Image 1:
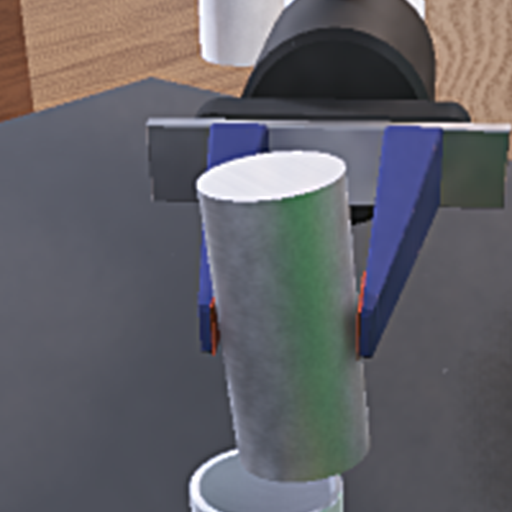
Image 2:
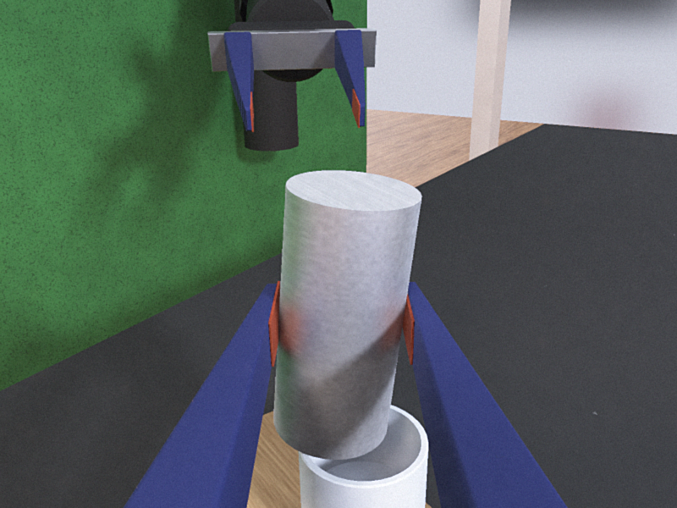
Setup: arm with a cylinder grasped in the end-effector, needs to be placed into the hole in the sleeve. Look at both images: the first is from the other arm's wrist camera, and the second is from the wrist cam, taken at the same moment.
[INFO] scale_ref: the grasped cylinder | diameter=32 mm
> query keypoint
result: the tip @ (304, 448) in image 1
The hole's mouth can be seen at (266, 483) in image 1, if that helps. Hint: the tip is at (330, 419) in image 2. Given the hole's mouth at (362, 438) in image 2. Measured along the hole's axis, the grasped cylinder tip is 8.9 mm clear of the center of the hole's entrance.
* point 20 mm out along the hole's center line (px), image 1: (264, 412)
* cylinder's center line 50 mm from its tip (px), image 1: (280, 251)
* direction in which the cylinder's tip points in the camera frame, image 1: [0.12, 0.82, 0.55]
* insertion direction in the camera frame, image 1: [0.02, 0.82, 0.58]
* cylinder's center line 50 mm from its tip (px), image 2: (347, 255)
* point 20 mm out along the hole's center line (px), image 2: (363, 380)
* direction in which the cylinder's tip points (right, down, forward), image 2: [-0.09, 0.91, 0.39]
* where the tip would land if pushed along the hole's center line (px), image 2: (331, 444)
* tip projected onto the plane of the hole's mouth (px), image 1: (304, 480)
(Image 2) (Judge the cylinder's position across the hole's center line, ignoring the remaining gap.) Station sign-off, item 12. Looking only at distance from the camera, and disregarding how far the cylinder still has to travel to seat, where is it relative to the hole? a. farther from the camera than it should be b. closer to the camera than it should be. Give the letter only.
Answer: b
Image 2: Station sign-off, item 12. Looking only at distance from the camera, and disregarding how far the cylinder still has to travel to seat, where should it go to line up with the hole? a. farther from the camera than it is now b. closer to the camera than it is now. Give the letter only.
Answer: a
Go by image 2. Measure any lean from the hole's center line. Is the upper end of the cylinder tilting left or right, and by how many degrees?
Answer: Right, 6 degrees
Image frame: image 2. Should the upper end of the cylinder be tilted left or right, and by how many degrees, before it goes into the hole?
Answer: Left, 6 degrees
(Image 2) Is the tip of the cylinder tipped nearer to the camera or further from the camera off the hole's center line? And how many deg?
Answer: further, 1 degree
